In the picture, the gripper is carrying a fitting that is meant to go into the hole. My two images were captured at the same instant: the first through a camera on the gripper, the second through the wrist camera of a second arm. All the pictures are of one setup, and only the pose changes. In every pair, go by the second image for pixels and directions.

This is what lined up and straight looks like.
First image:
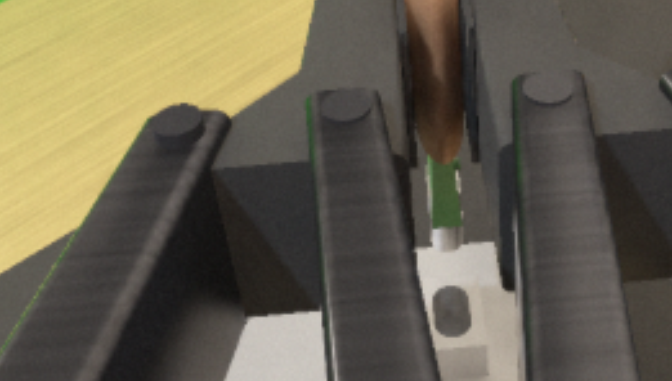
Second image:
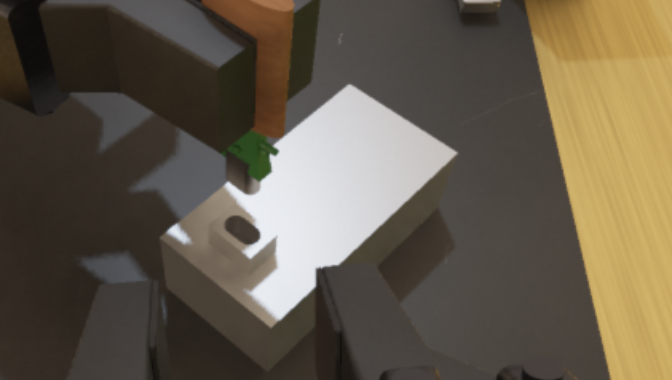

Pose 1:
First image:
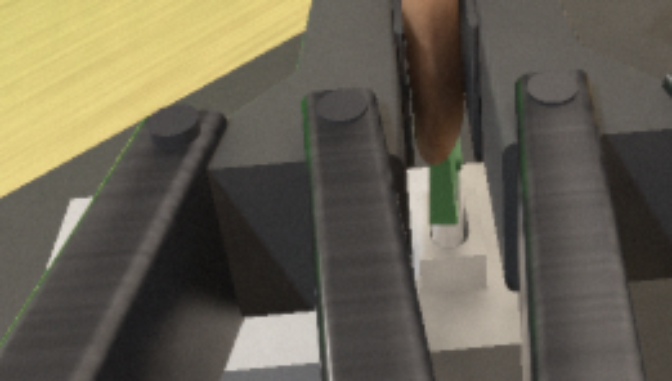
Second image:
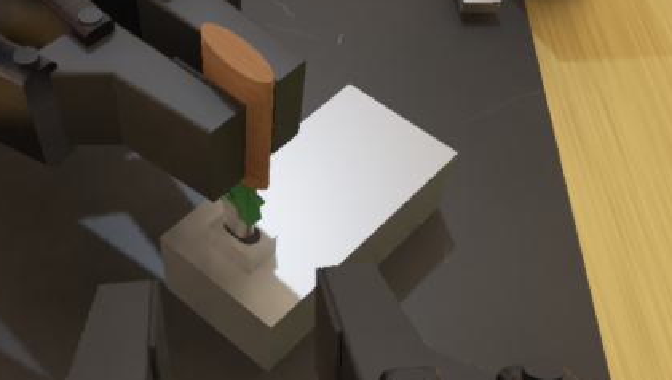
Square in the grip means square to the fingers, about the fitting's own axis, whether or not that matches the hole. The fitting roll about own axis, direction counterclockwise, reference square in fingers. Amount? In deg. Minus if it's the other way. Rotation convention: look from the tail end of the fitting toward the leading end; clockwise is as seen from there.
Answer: -9
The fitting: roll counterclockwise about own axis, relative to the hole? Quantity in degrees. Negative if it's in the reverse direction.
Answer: -9
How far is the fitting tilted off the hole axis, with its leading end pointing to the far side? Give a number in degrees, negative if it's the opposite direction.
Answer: -2
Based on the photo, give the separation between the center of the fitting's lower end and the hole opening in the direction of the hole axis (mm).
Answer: 0 mm

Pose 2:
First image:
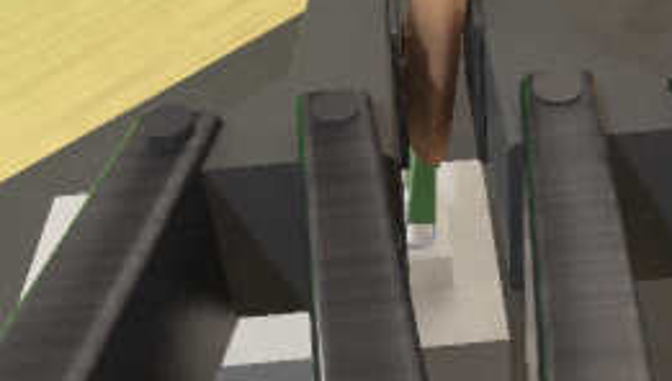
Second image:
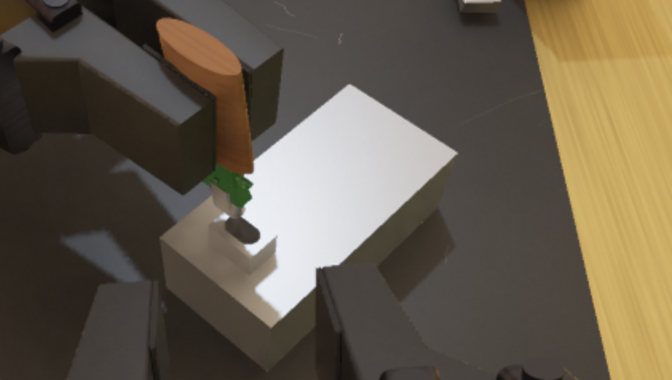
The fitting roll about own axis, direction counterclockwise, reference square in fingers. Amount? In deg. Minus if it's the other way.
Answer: 0
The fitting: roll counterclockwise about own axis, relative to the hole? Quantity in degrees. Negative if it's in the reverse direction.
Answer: 0
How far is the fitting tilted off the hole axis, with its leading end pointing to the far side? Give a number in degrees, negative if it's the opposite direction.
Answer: 4
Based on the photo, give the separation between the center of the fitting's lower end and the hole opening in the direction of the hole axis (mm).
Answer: 5 mm

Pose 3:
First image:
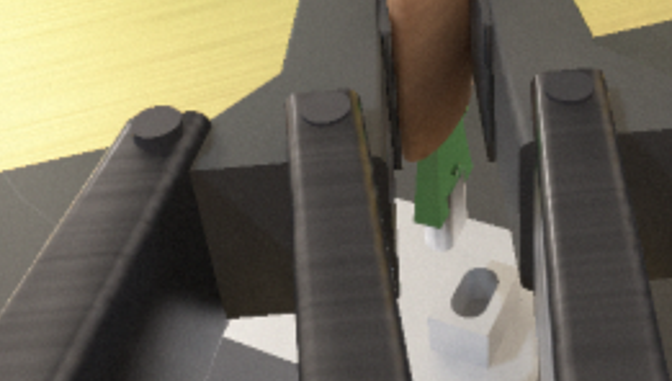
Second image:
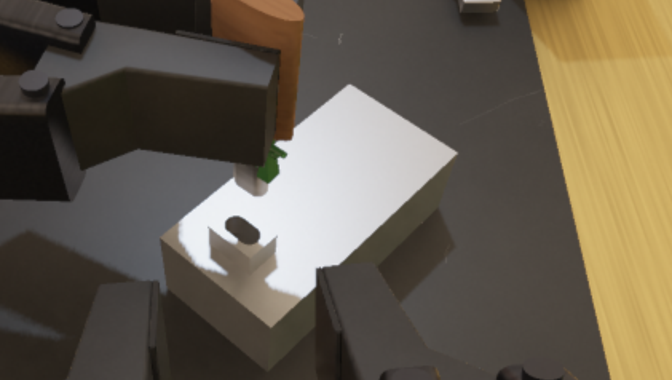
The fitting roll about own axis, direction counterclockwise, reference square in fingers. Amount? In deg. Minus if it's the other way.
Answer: -26
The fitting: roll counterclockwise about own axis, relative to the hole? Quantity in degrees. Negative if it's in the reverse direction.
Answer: 3
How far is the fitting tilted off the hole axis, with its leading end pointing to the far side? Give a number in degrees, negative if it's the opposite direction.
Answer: 0
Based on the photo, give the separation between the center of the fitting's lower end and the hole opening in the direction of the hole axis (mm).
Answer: 12 mm

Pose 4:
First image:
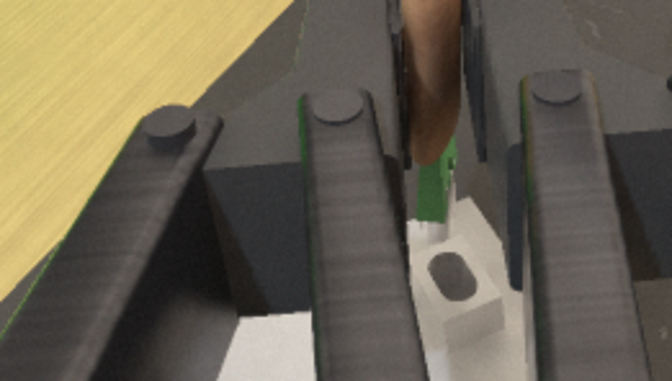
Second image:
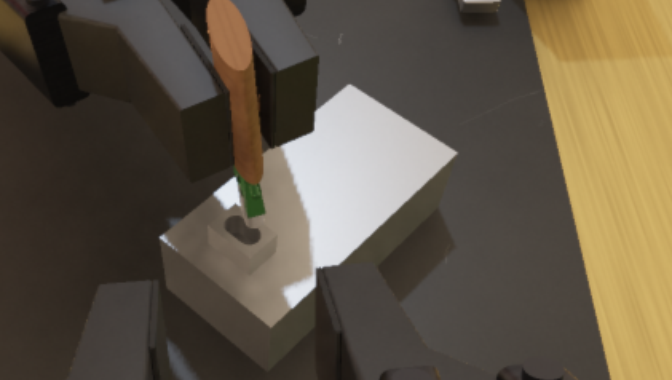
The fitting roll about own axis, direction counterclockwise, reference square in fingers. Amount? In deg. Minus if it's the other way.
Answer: -13
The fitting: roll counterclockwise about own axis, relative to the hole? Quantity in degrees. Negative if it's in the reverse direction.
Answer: -33
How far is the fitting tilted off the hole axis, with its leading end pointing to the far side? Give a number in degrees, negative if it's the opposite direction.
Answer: 0
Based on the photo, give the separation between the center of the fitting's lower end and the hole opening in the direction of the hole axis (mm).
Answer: 8 mm
